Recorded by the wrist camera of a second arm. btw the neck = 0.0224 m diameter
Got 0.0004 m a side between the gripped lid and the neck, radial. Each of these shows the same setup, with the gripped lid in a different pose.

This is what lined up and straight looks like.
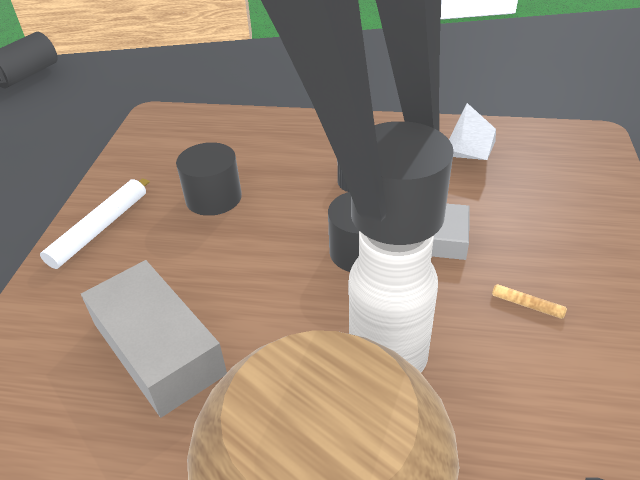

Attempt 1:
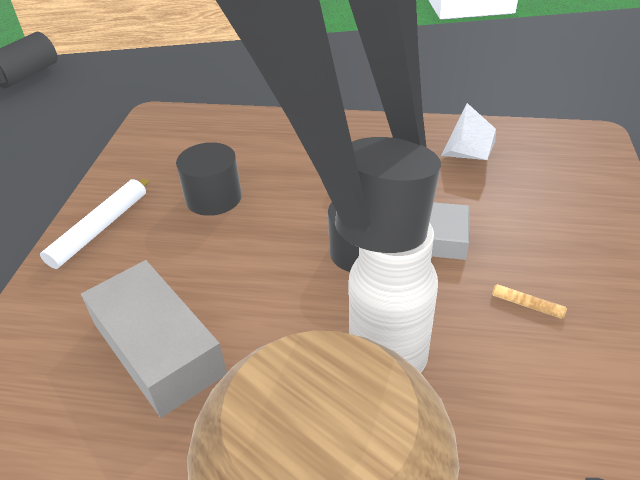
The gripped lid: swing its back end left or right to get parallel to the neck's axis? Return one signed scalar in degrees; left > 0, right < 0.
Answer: 5

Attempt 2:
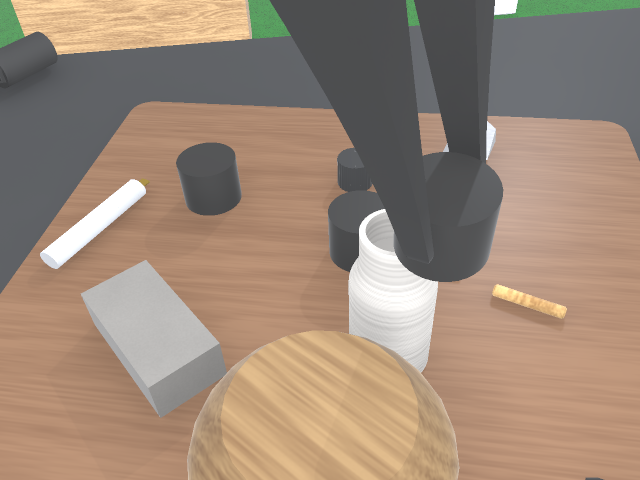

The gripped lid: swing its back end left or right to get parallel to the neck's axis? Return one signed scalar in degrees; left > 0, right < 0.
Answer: -1

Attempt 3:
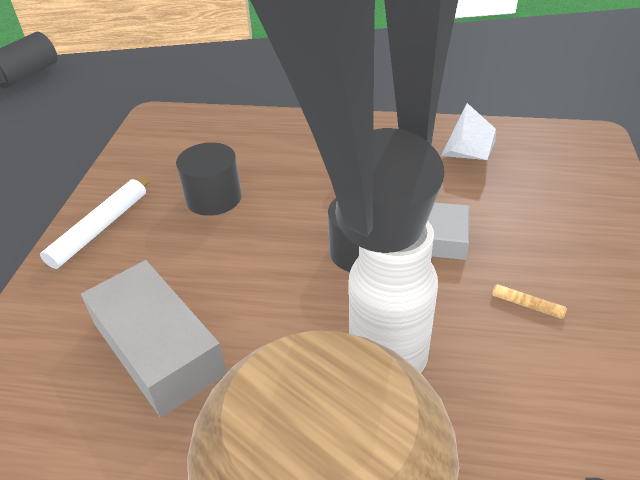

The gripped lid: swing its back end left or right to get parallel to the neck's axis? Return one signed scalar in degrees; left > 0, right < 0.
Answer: 8
